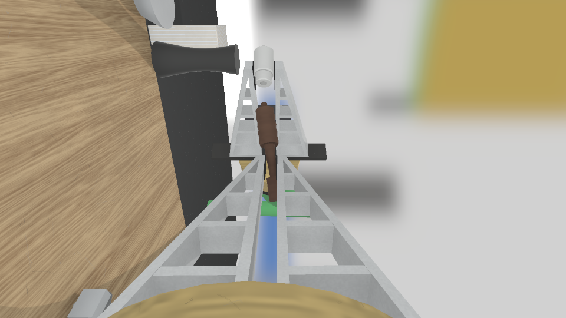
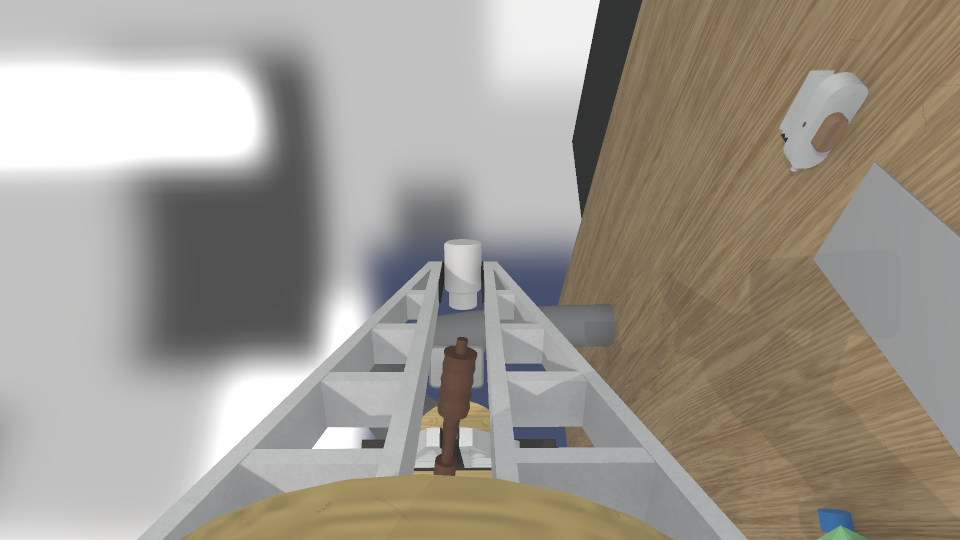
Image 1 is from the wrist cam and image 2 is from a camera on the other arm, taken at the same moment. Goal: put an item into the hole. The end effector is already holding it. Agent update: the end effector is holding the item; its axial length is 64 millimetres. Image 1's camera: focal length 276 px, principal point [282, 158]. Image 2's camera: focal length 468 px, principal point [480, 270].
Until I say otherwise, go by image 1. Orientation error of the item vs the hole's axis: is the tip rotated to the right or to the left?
Left

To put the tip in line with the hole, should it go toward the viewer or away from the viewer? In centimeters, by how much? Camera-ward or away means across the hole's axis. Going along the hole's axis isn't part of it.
0.8 cm toward

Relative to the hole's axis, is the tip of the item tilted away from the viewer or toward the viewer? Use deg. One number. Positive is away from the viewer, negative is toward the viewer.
+1
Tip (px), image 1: [263, 103]
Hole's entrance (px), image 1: [263, 83]
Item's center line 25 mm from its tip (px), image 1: [268, 138]
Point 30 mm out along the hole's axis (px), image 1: [262, 126]
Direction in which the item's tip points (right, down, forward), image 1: [-0.13, -0.94, 0.30]
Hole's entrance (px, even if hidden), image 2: [463, 305]
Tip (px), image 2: [462, 338]
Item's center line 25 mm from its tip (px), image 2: [454, 401]
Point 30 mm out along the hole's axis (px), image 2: [463, 379]
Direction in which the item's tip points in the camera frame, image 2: [0.13, -0.96, -0.24]
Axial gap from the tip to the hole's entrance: 1.0 cm
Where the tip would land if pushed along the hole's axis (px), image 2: [462, 312]
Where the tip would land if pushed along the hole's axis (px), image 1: [264, 90]

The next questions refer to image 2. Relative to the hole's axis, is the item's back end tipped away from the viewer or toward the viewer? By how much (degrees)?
0°

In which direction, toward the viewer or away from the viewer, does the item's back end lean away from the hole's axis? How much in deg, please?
0°
